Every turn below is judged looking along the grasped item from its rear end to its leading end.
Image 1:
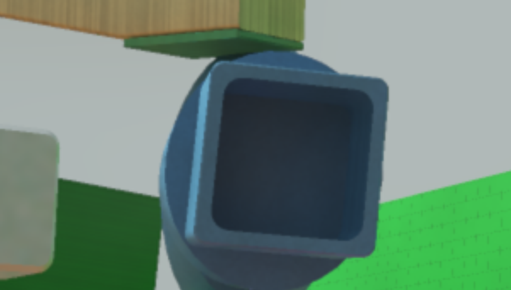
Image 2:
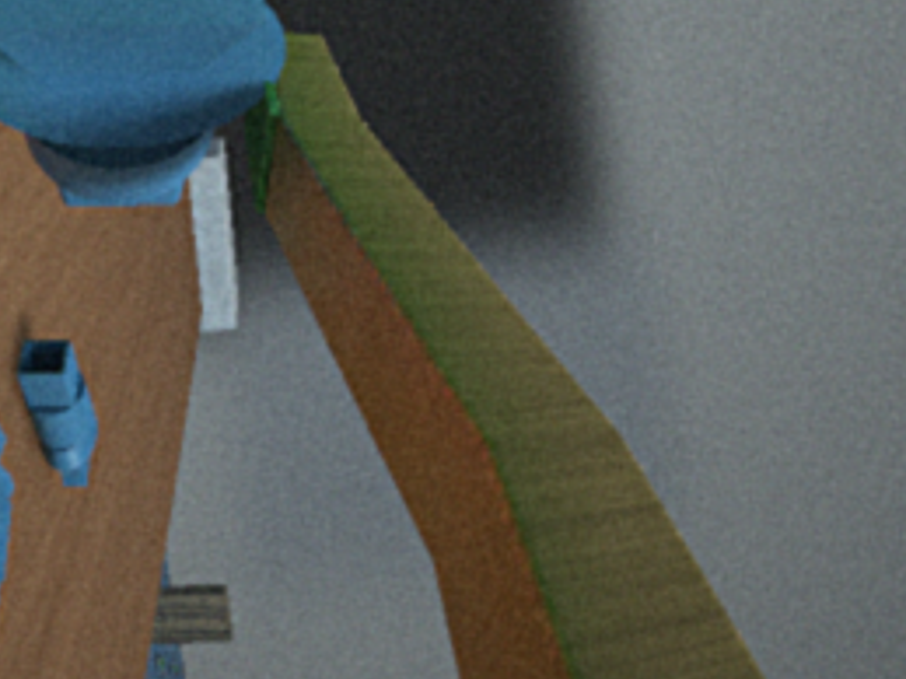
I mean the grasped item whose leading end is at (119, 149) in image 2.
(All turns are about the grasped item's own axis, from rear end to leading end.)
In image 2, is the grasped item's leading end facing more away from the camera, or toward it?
Away
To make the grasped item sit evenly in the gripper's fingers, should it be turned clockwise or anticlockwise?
Clockwise
